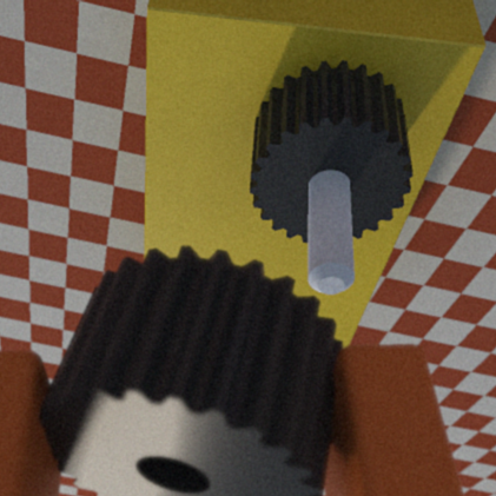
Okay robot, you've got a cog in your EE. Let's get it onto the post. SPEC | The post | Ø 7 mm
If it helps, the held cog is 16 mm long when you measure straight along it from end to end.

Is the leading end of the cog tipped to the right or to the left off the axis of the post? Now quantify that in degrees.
Right, 8 degrees
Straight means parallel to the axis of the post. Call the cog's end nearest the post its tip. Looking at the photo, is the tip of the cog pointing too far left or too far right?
It's pointing too far right.
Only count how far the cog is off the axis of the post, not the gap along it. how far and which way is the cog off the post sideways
14.6 mm left
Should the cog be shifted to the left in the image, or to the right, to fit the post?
It should be shifted to the right.
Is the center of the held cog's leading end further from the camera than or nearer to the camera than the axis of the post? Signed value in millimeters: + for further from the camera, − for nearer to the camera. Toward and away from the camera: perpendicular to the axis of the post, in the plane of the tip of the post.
-20.1
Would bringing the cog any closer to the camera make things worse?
Yes
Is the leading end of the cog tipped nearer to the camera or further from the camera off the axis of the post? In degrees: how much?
Further, 1 degree
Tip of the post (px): [331, 285]
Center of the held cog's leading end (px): [212, 340]
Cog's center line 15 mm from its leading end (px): [176, 462]
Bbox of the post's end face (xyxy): [318, 277, 344, 294]
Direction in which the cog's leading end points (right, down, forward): [0.26, -0.78, 0.56]
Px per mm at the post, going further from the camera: 4.4
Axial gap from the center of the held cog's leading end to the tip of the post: 26.3 mm
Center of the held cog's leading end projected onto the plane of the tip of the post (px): [230, 181]
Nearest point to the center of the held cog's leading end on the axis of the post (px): [334, 437]
